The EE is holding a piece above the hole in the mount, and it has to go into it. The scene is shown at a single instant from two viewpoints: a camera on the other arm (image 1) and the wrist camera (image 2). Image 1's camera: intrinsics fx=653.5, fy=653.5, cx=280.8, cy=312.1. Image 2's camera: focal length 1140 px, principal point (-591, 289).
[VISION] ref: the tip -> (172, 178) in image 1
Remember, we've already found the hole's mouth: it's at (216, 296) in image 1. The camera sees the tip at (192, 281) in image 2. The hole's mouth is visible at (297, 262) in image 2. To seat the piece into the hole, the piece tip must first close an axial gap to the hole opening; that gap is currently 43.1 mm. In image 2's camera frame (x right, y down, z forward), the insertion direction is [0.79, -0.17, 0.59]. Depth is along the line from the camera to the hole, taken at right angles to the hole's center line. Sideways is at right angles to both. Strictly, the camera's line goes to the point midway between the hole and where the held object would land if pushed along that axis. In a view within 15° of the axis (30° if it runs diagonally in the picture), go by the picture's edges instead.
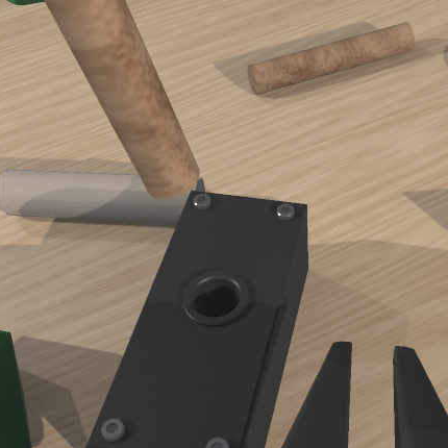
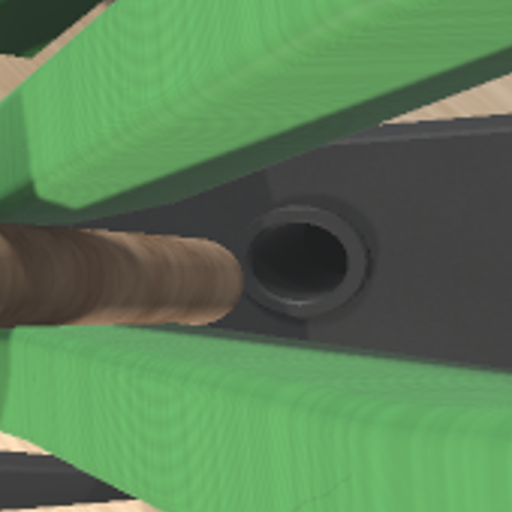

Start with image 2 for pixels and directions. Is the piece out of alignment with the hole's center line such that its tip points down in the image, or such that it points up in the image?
Down
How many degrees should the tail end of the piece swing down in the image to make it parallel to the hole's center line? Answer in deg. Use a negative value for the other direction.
9.8
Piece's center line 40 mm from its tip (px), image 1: (89, 9)
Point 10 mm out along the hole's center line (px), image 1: (211, 273)
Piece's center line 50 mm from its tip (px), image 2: (14, 276)
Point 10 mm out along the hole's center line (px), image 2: (276, 272)
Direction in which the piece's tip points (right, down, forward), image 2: [0.82, 0.01, 0.58]
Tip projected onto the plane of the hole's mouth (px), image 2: (292, 238)
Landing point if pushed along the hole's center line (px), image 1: (201, 295)
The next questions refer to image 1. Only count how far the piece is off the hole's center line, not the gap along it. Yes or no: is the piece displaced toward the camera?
No
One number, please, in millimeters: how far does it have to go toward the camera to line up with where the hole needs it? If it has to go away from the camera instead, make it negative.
+1.4 mm
